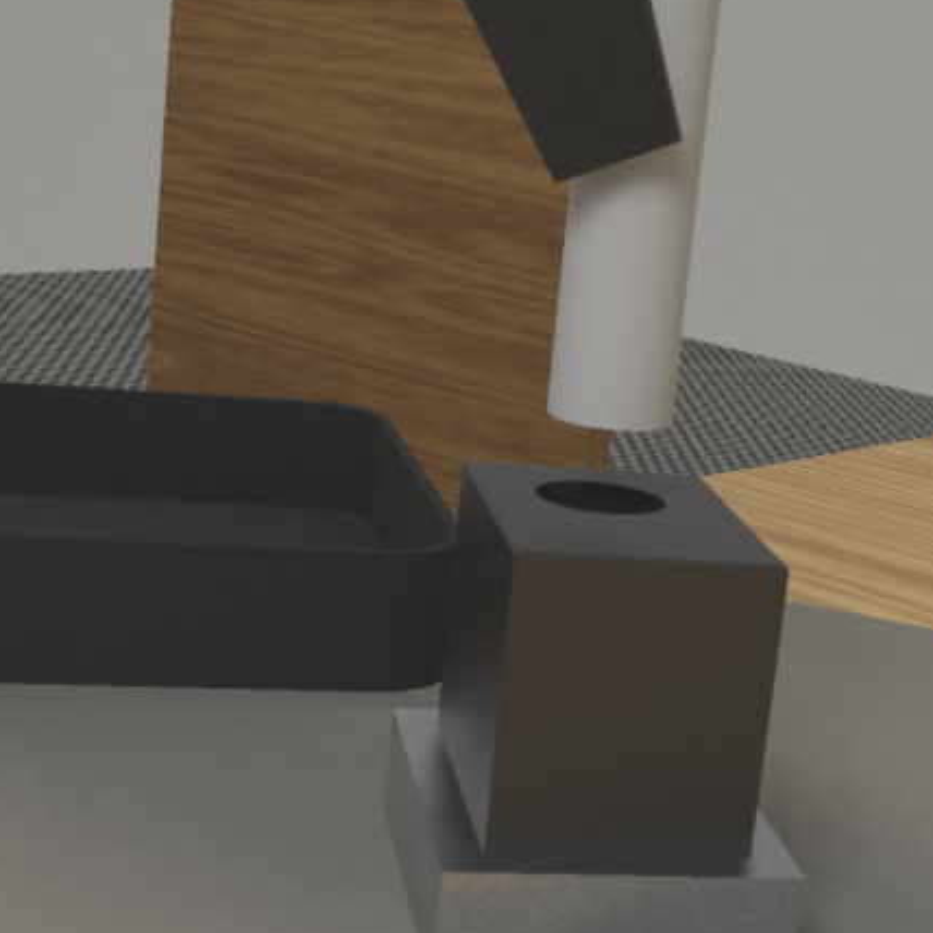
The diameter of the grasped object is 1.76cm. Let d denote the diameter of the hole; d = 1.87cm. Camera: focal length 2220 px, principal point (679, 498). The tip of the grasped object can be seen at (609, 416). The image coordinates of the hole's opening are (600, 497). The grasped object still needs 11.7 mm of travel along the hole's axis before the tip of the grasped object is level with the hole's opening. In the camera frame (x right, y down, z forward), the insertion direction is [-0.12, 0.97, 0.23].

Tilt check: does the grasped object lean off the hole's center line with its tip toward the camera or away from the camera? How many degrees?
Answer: 0°
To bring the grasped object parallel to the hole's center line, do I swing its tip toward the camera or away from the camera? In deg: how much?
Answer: 0°
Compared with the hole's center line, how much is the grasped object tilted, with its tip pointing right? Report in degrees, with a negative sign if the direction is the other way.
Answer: 0
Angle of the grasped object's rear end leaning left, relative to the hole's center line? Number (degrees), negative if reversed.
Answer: 0
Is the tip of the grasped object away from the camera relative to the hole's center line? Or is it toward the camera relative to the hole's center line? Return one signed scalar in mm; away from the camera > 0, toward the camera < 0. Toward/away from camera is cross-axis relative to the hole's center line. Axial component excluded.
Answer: 0.0
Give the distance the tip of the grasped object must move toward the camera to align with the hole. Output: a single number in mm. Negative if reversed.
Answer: 0.0
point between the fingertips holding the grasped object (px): (629, 156)
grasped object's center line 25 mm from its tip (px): (629, 239)
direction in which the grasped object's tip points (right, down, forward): [-0.12, 0.97, 0.23]
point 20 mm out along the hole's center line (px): (616, 358)
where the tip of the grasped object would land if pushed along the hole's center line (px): (600, 497)
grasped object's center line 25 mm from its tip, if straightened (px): (629, 239)
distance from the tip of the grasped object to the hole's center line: 0.1 mm
